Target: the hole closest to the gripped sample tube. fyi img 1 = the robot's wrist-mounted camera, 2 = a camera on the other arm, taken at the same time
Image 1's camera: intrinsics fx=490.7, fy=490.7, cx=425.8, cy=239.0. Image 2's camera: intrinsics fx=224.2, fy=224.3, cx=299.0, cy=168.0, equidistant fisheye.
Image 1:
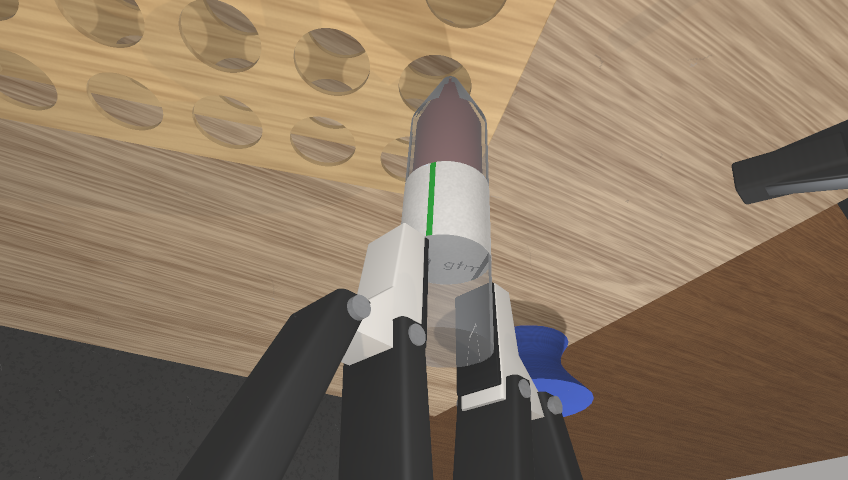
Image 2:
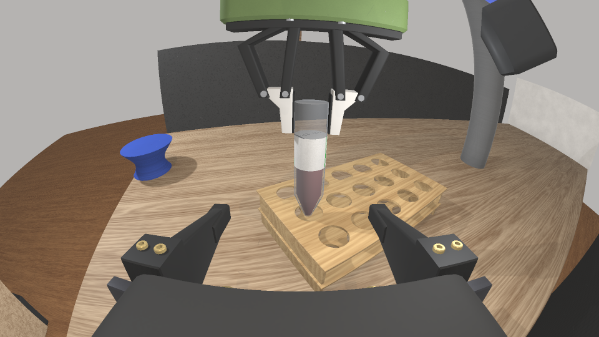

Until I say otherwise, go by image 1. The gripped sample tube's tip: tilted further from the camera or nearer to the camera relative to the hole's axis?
nearer
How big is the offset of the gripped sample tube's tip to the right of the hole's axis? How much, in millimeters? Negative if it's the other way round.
5.6
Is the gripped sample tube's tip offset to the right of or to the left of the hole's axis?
right
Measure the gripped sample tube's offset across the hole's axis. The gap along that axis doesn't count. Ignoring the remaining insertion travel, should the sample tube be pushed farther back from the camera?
Yes.
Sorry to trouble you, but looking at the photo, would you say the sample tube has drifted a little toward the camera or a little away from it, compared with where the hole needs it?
toward
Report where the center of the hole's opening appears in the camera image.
(434, 87)
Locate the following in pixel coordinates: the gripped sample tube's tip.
(450, 83)
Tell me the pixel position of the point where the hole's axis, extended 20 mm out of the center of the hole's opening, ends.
(434, 122)
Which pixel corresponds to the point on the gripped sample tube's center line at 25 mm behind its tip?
(448, 131)
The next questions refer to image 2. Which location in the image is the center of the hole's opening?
(309, 211)
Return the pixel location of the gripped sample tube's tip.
(307, 214)
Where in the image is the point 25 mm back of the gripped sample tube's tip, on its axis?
(308, 191)
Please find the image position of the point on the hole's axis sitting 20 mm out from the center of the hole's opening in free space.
(310, 194)
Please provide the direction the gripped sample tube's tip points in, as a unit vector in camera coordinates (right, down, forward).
[-0.01, 0.90, 0.43]
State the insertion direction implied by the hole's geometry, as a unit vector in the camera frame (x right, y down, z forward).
[-0.03, 0.88, 0.48]
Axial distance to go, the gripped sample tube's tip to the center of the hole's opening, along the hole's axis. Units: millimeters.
2.0 mm
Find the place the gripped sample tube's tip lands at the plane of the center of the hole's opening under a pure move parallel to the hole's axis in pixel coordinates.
(307, 216)
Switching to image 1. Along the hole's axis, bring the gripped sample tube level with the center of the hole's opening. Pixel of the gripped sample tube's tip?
(450, 80)
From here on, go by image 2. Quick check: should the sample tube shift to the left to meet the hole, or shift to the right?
It should shift to the right.
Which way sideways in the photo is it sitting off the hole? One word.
left
